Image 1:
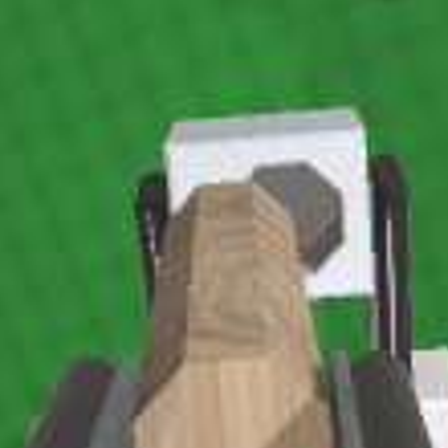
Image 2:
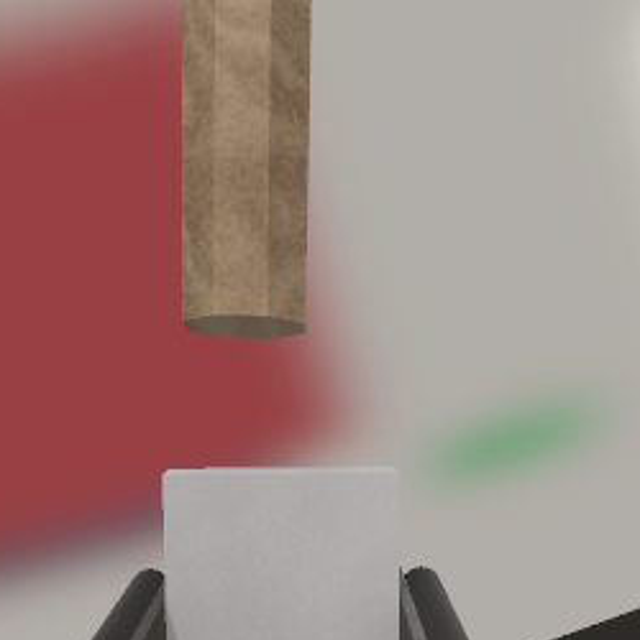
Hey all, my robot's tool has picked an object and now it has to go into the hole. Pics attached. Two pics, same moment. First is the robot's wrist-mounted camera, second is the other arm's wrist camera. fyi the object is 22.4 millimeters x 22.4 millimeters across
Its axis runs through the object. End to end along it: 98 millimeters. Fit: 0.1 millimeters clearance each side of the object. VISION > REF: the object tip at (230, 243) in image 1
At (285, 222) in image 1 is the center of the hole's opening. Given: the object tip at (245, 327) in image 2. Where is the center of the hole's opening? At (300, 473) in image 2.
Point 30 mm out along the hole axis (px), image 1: (287, 254)
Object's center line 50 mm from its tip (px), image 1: (232, 327)
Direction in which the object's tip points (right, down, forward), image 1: [-0.04, -0.37, 0.93]
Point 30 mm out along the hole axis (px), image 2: (299, 308)
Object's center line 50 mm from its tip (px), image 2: (247, 39)
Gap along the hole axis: 27.2 mm
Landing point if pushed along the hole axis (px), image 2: (247, 475)
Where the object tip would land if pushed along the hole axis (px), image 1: (234, 215)
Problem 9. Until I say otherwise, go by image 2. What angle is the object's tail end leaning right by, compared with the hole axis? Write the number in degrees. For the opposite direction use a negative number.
1
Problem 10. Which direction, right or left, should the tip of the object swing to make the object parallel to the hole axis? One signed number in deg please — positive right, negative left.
1
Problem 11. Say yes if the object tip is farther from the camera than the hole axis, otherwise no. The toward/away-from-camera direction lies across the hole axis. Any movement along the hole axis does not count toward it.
Yes
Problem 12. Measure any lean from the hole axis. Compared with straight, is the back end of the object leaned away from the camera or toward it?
Toward the camera
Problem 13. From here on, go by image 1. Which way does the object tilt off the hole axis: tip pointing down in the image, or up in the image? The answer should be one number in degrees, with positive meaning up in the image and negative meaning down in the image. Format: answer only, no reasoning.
2
